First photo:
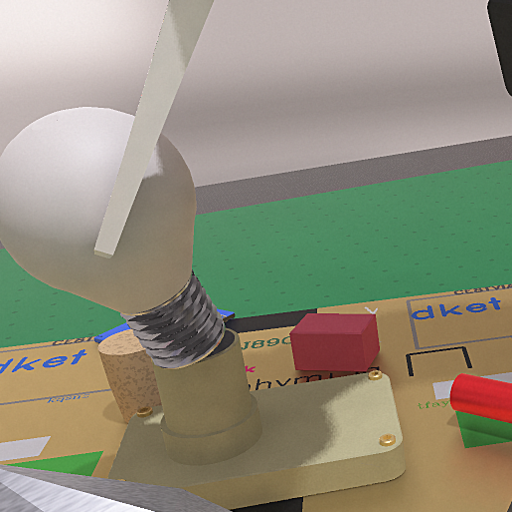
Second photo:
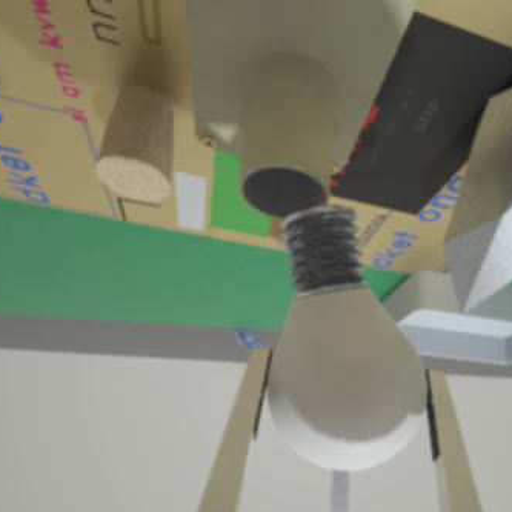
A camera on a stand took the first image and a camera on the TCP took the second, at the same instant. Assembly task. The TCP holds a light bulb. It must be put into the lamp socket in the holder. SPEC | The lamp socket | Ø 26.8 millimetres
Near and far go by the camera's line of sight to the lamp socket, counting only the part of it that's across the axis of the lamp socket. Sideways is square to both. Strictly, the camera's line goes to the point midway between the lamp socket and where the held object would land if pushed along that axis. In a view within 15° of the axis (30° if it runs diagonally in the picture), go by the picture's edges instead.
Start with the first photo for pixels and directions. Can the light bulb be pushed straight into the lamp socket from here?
Not yet. Tilt the light bulb's tail end 17° to the right and 14° away from the viewer, pivoting on its leading end. Move the light bulb 1.4 mm to the right and 11.6 mm away from the viewer. Then slide it straight in.
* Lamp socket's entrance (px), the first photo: [195, 344]
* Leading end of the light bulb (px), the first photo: [190, 342]
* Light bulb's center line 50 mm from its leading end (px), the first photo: [112, 223]
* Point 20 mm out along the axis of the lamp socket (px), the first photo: [183, 290]
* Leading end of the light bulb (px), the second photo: [318, 216]
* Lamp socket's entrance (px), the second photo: [284, 195]
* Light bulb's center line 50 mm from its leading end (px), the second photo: [342, 366]
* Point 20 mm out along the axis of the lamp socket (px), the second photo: [279, 251]
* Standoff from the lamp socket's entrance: 5.9 mm
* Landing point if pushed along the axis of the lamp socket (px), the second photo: [319, 200]
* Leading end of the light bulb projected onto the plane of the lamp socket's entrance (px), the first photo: [193, 358]
